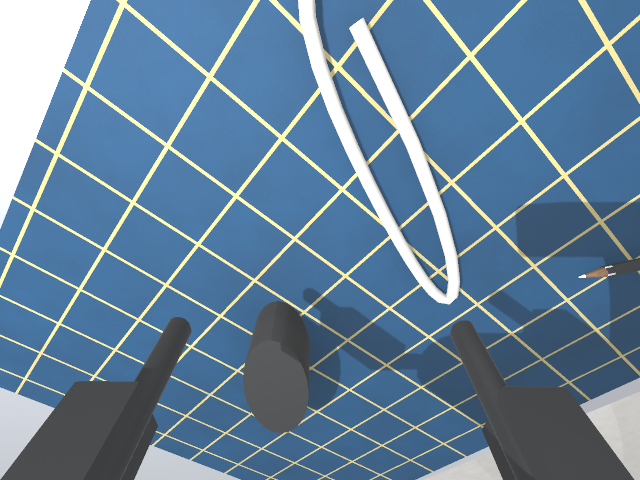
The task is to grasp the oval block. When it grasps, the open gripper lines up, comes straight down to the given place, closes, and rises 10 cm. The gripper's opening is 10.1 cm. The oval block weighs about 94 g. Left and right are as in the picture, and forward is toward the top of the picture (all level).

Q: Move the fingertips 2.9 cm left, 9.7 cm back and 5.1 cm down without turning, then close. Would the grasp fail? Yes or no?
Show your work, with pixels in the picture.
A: Open fingertips: (206, 371) and (352, 373)
Their height above the table: 1.8 cm
Way in: clear.
The fingers overlap it by 1.5 cm from their tips.
Width at the pads: 4.1 cm
Once gripped, the pads press on it head-on.
Weight: about 94 g
Center of mass: (279, 370), 0.1 cm horizontally from the middle of where it's gripped
The pads can hold that.
Answer: No

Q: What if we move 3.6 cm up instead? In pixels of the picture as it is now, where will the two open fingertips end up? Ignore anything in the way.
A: (147, 414) and (492, 419)

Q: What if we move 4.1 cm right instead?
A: (296, 324) and (554, 327)
